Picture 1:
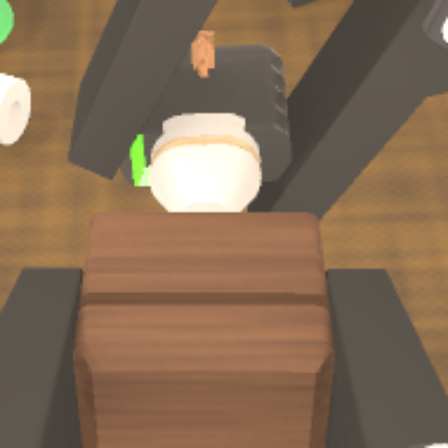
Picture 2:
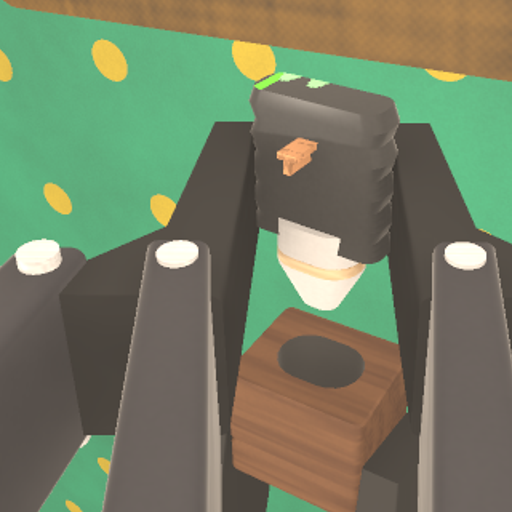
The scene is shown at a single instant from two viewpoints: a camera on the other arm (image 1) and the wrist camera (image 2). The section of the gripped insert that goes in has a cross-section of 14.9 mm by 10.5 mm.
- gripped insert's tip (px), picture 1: [205, 216]
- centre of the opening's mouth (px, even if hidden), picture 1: [204, 283]
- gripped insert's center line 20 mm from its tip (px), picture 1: [205, 131]
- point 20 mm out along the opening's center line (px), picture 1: [204, 186]
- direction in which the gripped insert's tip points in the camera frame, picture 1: [0.00, 0.67, -0.75]
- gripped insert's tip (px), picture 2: [321, 300]
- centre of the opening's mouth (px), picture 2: [320, 360]
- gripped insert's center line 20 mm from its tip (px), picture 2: [321, 196]
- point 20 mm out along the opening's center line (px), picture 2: [321, 265]
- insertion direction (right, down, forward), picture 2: [-0.01, 0.90, 0.44]
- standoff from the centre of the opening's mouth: 13.2 mm
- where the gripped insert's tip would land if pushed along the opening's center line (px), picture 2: [320, 360]
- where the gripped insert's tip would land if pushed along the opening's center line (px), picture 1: [204, 282]
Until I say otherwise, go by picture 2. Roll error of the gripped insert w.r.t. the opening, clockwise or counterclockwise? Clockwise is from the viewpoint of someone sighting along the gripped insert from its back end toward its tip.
clockwise
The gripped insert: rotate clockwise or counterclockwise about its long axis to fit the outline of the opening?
counterclockwise
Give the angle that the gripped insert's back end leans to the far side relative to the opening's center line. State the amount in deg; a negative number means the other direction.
0
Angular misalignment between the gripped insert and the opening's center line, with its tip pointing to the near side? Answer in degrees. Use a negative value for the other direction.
0
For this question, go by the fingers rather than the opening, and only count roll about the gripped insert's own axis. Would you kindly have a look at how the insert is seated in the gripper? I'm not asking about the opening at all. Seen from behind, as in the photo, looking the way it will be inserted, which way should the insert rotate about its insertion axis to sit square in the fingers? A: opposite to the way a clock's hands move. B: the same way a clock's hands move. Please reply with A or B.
A
